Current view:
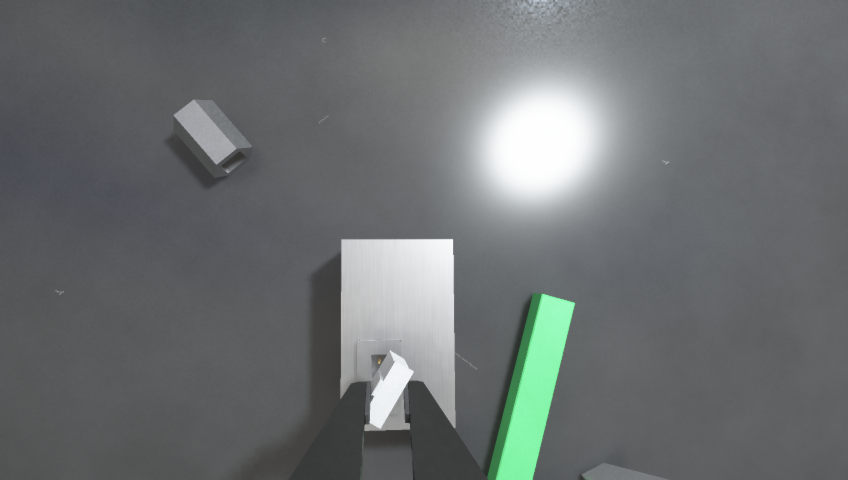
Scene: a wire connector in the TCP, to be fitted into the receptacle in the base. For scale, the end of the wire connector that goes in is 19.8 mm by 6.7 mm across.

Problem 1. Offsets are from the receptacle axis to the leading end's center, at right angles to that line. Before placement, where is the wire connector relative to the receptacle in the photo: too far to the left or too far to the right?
It's too far to the right.
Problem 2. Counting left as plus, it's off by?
-2.2 mm
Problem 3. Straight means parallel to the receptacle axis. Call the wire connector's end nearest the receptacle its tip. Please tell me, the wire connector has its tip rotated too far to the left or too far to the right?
Too far to the left.
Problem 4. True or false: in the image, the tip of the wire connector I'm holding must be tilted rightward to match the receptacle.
True
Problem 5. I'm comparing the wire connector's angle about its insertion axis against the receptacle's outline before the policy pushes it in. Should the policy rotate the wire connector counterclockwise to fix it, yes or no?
Yes.
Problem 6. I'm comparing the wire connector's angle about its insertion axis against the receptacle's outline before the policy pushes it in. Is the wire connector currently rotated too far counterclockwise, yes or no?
No.
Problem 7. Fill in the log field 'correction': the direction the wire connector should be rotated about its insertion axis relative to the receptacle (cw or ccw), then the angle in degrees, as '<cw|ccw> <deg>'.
ccw 32
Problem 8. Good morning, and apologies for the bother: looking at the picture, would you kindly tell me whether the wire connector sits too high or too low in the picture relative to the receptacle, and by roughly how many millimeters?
Too high, by 6.3 mm
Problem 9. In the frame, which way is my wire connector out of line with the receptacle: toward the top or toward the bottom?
top
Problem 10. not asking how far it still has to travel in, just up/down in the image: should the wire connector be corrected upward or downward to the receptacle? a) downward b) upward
a
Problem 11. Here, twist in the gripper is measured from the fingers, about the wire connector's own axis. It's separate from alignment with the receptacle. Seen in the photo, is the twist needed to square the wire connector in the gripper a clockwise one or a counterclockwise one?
It's a counterclockwise twist.
